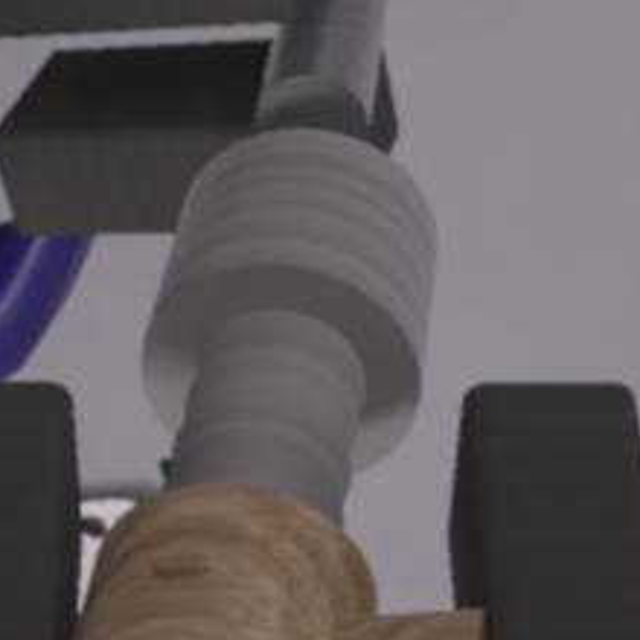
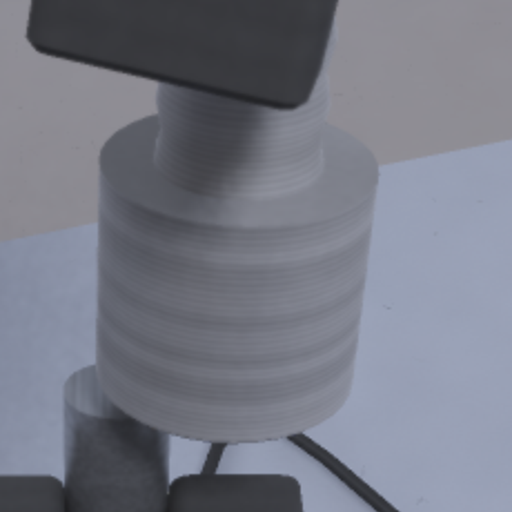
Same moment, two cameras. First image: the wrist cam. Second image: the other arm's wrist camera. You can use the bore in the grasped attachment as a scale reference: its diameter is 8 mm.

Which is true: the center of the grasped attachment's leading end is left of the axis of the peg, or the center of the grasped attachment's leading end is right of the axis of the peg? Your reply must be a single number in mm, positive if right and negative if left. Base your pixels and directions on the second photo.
7.1
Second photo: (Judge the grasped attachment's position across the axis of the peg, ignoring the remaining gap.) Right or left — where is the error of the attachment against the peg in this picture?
Right
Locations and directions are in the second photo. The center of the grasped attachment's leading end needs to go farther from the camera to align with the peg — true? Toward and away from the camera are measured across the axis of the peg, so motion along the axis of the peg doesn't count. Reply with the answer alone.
yes
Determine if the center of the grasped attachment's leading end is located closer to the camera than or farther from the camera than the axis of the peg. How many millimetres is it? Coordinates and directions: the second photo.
1.0 mm closer
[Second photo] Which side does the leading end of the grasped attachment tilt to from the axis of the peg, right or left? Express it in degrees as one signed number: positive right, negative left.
-0.8
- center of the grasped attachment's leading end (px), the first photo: (309, 237)
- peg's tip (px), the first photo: (311, 126)
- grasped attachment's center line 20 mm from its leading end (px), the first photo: (269, 428)
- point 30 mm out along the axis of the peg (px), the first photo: (257, 409)
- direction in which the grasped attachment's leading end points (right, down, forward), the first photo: [0.16, -0.61, 0.78]
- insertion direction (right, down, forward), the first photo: [0.14, -0.60, 0.79]
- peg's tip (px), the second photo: (117, 389)
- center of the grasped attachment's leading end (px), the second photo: (223, 372)
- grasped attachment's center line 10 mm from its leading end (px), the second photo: (232, 239)
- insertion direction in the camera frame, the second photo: [0.00, 0.83, 0.56]
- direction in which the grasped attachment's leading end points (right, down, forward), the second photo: [-0.01, 0.81, 0.58]
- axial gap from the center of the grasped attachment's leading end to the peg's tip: 2.2 mm
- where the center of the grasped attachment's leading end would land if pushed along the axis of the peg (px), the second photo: (221, 400)
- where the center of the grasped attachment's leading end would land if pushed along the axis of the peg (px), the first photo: (312, 219)
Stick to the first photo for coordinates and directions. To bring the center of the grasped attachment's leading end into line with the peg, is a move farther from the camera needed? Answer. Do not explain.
no
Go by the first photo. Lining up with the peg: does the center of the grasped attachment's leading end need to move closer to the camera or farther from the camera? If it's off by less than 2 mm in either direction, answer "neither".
closer
